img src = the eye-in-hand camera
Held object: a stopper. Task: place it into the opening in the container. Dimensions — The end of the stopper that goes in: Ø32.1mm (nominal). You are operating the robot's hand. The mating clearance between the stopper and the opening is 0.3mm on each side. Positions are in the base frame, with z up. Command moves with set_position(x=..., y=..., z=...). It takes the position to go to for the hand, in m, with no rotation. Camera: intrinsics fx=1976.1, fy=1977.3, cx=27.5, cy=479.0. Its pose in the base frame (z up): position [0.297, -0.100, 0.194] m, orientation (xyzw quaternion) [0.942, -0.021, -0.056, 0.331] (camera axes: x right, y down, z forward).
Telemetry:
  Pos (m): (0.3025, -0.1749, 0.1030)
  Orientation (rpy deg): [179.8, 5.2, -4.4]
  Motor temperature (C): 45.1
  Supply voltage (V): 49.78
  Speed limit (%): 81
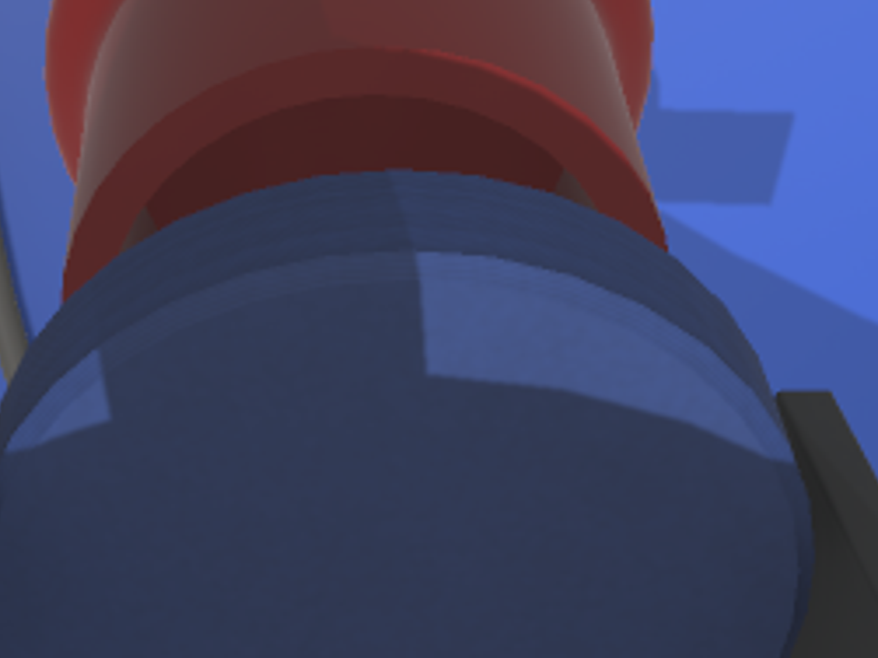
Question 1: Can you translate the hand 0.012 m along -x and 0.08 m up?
set_position(x=0.2905, y=-0.1749, z=0.1830)
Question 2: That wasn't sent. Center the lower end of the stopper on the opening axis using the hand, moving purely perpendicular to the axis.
set_position(x=0.3025, y=-0.1748, z=0.1030)
